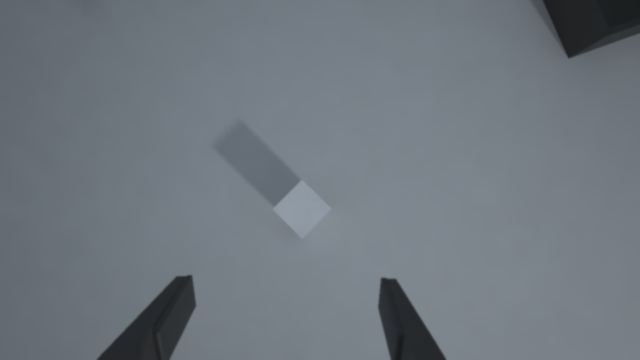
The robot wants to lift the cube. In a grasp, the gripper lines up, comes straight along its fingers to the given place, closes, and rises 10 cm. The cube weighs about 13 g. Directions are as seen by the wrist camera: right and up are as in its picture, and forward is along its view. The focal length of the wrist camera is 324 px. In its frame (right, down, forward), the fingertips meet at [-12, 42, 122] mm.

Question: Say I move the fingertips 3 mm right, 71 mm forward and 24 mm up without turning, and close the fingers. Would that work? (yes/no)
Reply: yes

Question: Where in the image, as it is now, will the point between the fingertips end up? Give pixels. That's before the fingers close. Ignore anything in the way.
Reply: [303, 209]

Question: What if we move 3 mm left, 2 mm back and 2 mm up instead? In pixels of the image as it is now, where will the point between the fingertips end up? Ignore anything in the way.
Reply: [278, 289]

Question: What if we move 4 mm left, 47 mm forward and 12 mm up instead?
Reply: [287, 237]

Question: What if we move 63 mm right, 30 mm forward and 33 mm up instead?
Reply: [429, 197]

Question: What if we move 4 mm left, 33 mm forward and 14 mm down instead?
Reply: [286, 296]

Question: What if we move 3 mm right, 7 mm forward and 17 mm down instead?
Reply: [297, 327]

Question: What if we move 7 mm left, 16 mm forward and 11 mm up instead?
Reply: [273, 251]

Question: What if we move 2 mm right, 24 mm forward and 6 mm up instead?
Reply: [296, 258]
